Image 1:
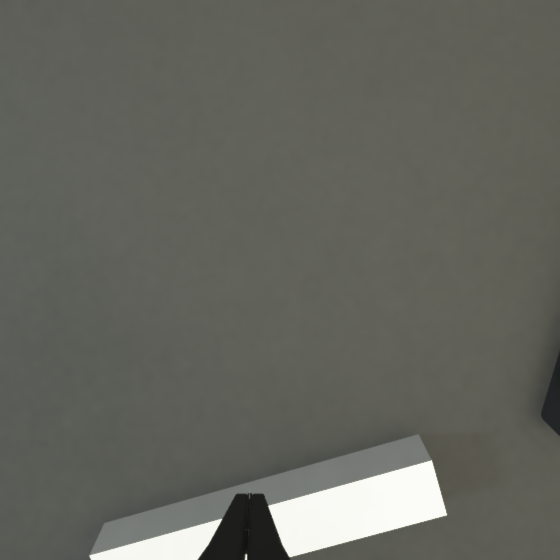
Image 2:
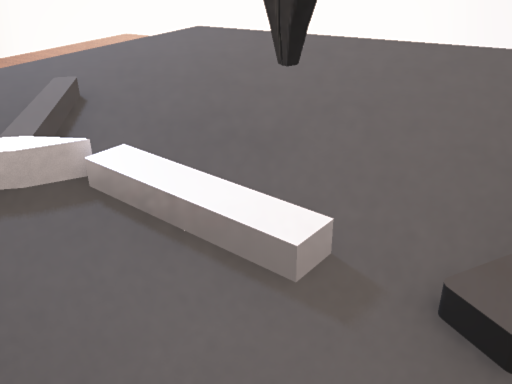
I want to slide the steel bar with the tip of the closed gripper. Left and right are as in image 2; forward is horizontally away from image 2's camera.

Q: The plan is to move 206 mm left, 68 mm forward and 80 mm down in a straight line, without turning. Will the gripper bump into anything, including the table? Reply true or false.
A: true
